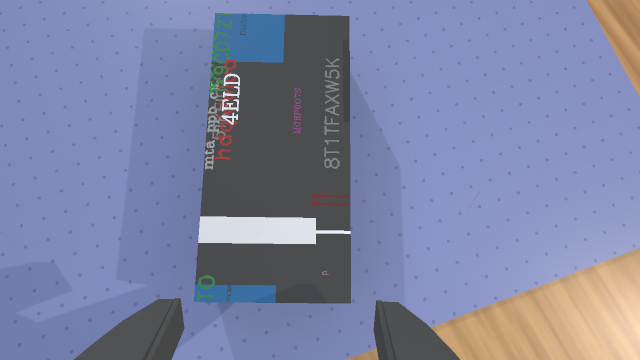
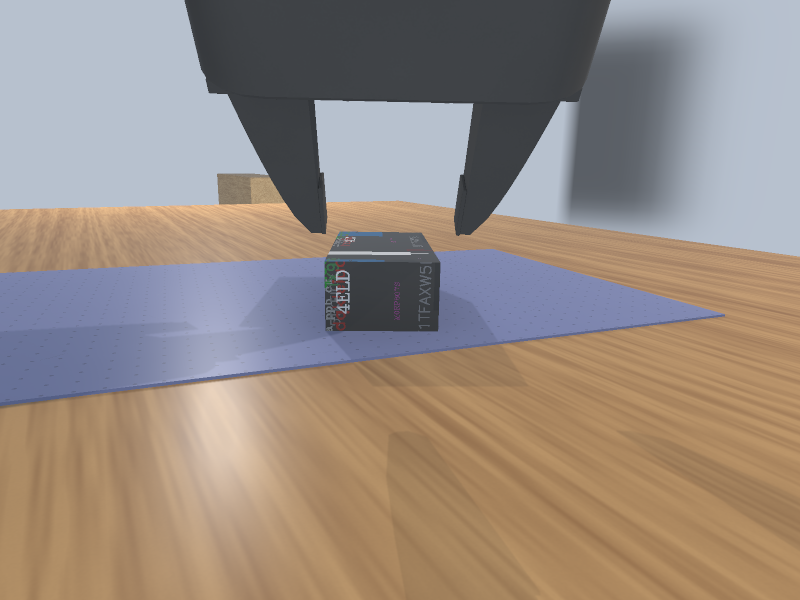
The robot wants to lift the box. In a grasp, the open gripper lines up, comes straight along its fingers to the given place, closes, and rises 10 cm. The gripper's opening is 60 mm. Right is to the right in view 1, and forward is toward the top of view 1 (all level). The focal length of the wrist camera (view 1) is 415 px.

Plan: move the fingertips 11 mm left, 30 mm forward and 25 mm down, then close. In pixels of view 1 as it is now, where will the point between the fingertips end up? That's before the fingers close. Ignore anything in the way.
[256, 227]

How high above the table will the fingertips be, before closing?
27 mm

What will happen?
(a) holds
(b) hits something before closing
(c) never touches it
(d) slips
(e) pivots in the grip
b

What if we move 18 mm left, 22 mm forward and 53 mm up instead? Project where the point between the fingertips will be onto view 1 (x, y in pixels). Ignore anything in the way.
[168, 226]
